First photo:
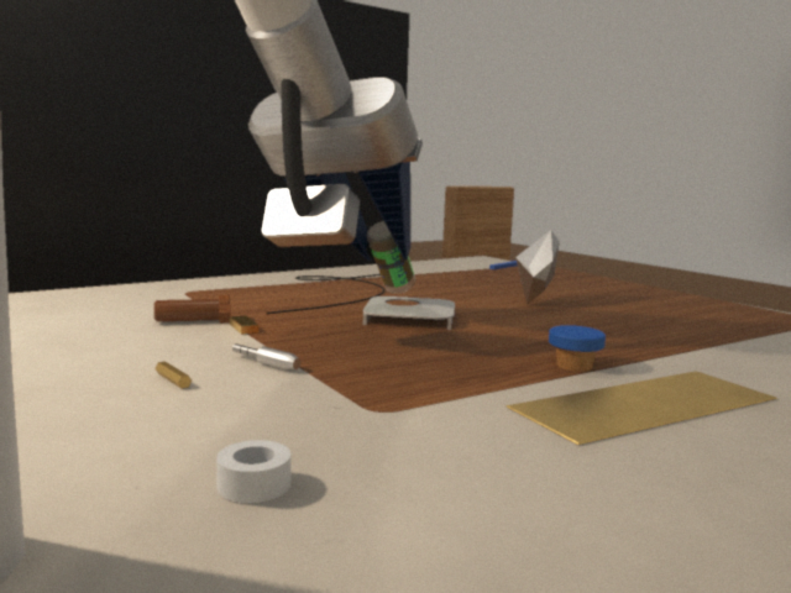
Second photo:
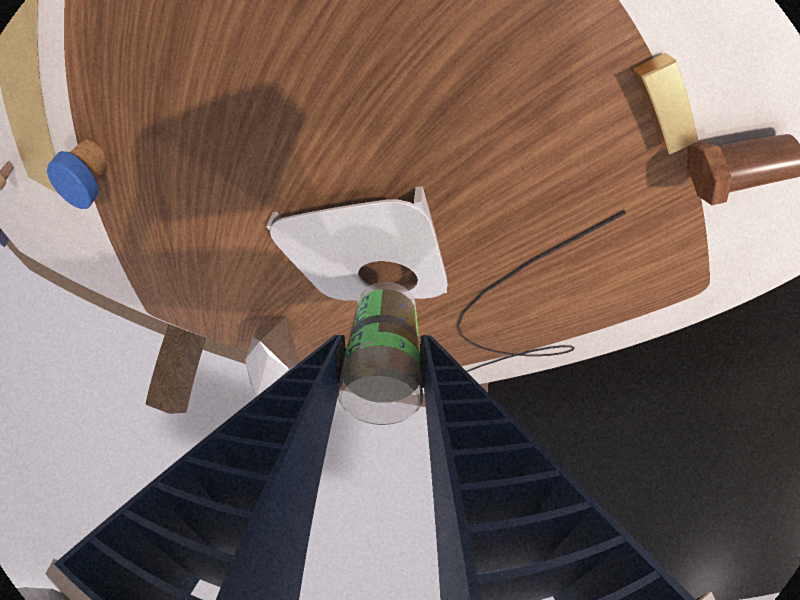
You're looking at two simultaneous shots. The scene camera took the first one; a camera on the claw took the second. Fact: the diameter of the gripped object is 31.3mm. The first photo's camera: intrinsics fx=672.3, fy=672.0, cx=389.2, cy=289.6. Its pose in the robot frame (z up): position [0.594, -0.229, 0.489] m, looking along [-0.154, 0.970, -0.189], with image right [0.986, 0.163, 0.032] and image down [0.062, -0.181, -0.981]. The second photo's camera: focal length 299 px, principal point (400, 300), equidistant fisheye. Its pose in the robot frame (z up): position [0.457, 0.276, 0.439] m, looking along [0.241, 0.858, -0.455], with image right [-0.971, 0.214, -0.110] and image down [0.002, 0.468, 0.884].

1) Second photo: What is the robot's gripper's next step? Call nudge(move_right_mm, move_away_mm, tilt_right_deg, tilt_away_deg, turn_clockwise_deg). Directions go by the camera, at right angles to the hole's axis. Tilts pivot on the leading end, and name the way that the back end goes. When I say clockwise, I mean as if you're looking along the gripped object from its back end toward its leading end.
nudge(-1.6, 1.5, -2, 34, 0)
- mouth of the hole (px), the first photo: (402, 302)
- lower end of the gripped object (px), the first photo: (400, 284)
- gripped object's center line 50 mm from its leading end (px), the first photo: (387, 244)
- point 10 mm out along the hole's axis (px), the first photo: (402, 292)
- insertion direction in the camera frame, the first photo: [-0.03, 0.98, 0.19]
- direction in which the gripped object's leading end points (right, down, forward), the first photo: [0.26, 0.74, 0.62]
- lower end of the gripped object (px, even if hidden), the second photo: (386, 306)
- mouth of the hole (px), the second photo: (387, 278)
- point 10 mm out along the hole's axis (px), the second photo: (385, 293)
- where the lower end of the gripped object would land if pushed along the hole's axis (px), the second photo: (390, 277)
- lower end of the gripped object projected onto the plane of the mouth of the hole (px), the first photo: (400, 302)
